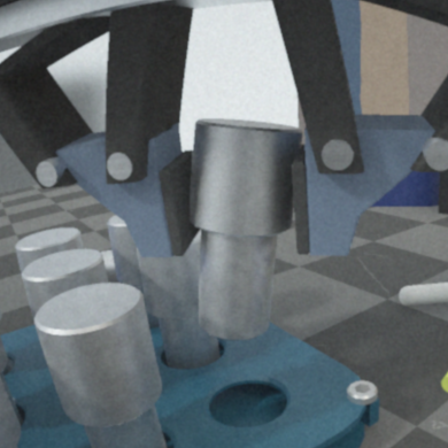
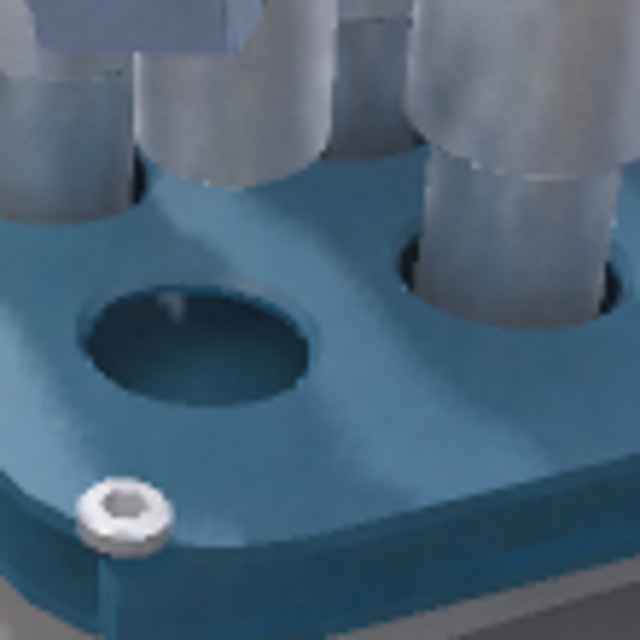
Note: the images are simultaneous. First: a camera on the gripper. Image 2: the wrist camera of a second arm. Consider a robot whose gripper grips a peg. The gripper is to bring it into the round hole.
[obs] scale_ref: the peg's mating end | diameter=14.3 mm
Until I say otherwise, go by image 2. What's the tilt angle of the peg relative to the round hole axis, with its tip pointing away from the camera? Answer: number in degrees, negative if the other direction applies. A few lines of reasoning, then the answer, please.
If it were straight, the peg would be seen about 60° from end-on
It's seen about 52° from end-on
Its rear end leans 60 - 52 = 8° toward the camera, so its tip points away from the camera
Answer: +8
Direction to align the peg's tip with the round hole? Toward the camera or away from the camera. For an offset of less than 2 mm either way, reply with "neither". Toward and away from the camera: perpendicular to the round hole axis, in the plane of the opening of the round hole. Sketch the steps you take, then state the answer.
Image 2: tip at (230, 134), round hole at (197, 335)
Image 1: tip at (233, 325), round hole at (247, 399)
Let g be the gap along the axis, d the offset away from image 2's camera, and s the offset to the right in image 2
s ≈ 1.5 mm
In image 2 it looks 15.0 mm out along the axis: 0.83 g + 0.56 d = 15.0
In image 1 it looks -0.8 mm across the axis (right is positive): -1.0 d + 0.03 s = -0.8
Solving: g = 17.5 mm, d = 0.8 mm
Answer: neither
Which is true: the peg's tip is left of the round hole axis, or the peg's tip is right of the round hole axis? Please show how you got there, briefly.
Tip at (230, 134), round hole at (197, 335)
Gap along the axis ≈ 17.6 mm
Pushed straight in, it lands at (217, 330)
Its miss has a component of 19.5 px right
Scale that way ≈ 13.14 px/mm
Offset = 19.5 / 13.14 = 1.5 mm
Answer: right
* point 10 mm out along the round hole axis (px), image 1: (242, 360)
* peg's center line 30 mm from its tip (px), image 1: (244, 176)
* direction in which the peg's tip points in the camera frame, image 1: [-0.14, 0.93, 0.34]
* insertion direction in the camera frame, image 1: [0.02, 0.94, 0.35]
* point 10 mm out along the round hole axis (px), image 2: (204, 226)
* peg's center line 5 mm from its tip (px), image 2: (232, 81)
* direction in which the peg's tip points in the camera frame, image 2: [0.12, 0.77, 0.62]
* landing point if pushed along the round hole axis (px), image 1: (243, 395)
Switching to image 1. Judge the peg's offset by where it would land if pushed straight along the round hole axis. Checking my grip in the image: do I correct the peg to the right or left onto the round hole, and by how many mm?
Right, 0.8 mm
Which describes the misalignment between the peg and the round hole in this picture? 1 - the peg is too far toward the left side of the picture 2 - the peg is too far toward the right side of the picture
1
